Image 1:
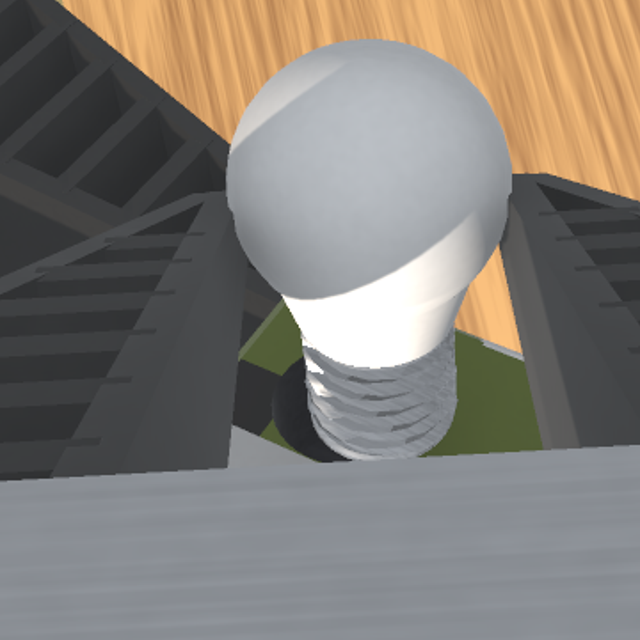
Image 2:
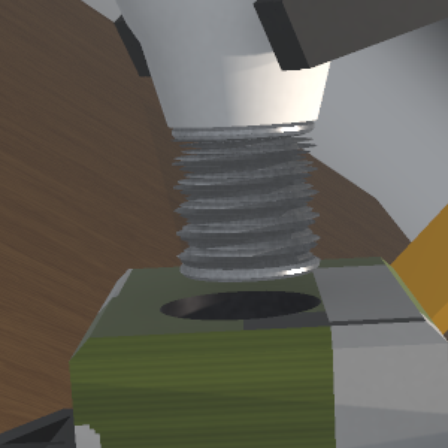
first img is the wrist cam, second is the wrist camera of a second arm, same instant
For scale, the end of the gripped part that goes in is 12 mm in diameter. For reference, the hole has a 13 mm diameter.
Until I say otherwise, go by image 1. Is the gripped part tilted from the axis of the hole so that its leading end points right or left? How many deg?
0 deg
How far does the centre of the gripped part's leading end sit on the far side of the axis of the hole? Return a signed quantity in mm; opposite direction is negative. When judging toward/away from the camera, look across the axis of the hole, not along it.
-2.7
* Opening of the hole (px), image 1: [350, 401]
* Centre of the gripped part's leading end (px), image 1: [382, 408]
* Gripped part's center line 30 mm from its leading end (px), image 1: [365, 124]
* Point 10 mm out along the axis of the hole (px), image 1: [343, 319]
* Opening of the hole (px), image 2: [240, 304]
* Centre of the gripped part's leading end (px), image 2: [249, 271]
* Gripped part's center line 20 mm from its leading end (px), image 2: [237, 19]
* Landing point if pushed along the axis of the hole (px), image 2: [251, 296]
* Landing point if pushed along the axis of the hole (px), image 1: [383, 425]
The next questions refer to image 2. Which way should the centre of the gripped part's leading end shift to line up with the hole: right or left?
Left
